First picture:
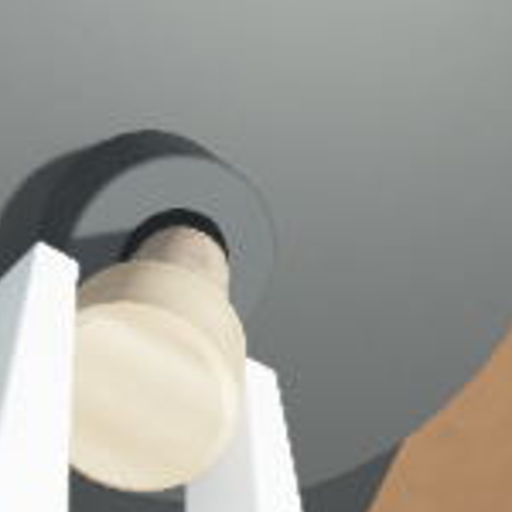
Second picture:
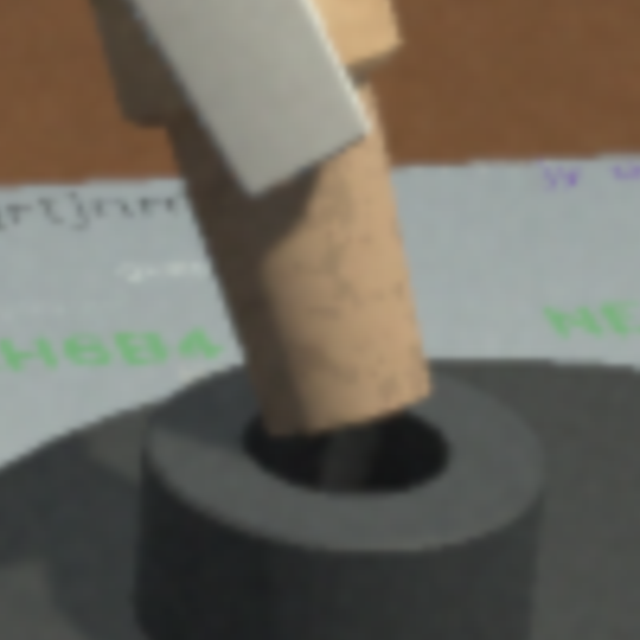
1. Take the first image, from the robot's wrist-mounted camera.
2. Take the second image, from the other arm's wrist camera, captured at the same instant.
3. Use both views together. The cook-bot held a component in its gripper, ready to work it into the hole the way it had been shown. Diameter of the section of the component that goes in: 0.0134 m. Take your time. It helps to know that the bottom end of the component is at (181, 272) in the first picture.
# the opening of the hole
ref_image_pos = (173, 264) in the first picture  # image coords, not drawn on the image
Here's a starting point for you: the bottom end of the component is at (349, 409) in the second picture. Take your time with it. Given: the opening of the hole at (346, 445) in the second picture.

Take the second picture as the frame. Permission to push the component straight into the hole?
No. Tilt the component's rear end 19.8 degrees right and 18.9 degrees toward the camera, pivoting on its leading end. Then slide it straight in.
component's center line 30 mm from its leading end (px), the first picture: (137, 385)
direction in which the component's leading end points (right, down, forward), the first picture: [0.17, -0.44, 0.88]
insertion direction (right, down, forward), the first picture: [-0.30, -0.44, 0.84]
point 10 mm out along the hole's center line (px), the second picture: (357, 309)
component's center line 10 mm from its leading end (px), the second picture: (309, 263)
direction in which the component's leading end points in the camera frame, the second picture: [0.26, 0.96, 0.08]
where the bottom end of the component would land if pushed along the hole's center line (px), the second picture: (346, 445)
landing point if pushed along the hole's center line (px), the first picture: (173, 264)

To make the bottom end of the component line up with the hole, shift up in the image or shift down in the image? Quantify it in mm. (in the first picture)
0.0 mm

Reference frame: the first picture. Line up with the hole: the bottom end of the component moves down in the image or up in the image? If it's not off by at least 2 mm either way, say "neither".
neither
